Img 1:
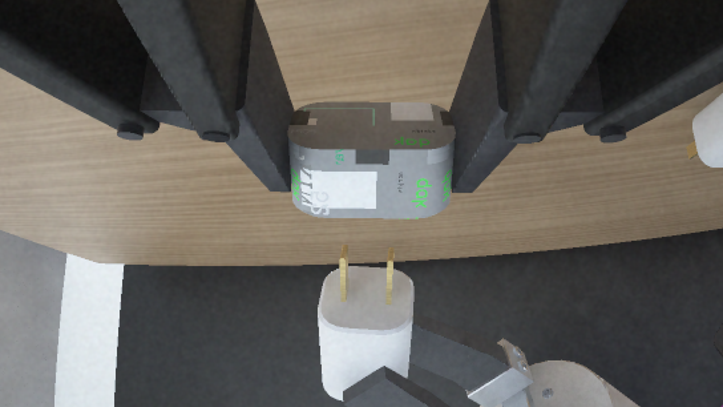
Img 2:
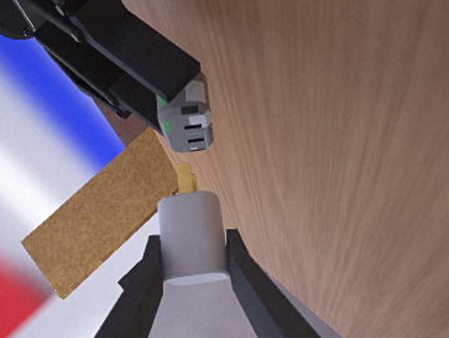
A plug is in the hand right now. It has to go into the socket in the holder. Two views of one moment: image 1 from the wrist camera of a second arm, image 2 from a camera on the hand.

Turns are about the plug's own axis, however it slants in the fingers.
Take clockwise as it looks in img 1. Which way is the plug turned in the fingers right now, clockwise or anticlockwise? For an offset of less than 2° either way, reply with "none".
Clockwise

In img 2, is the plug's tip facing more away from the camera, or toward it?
Away

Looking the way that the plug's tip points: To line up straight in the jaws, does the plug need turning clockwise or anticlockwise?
Clockwise

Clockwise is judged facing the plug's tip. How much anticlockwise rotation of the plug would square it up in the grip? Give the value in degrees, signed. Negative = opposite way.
10

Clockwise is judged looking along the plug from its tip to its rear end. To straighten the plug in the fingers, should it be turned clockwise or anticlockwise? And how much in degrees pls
10° anticlockwise

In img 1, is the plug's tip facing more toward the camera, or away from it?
Toward
